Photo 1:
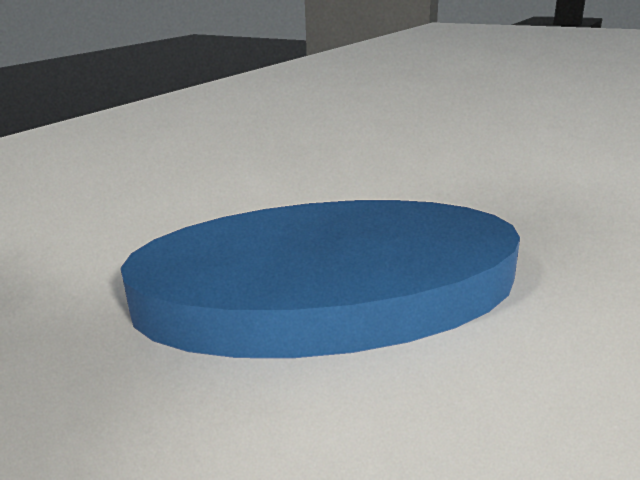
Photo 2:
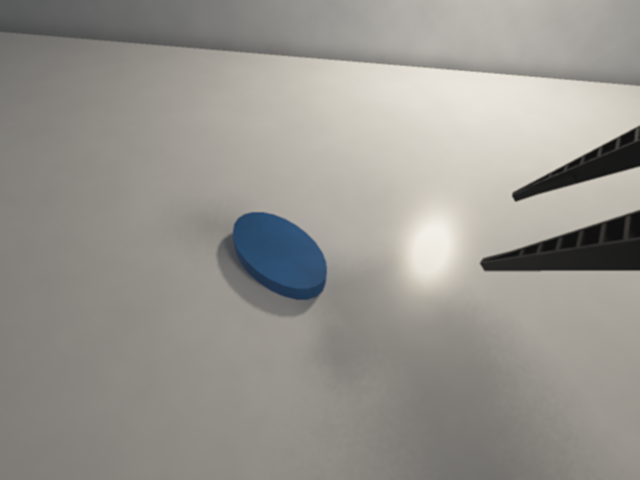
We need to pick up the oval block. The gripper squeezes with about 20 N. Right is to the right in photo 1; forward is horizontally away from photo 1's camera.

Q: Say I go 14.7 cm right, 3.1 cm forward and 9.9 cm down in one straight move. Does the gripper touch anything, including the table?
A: No.
